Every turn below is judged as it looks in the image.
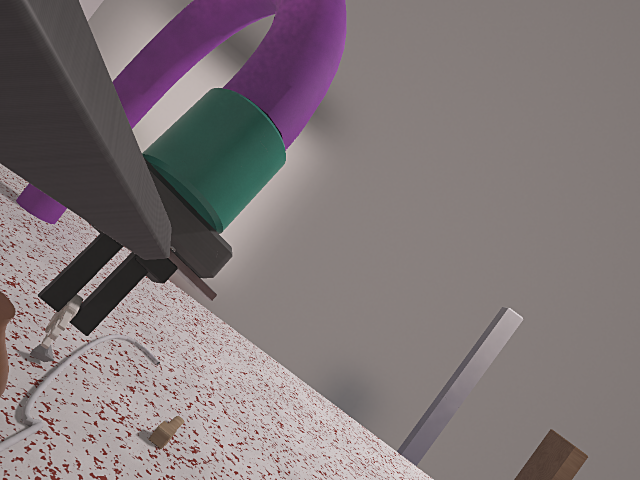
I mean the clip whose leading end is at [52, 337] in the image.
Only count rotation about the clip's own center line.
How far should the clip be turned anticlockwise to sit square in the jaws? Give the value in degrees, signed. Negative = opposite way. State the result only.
-6
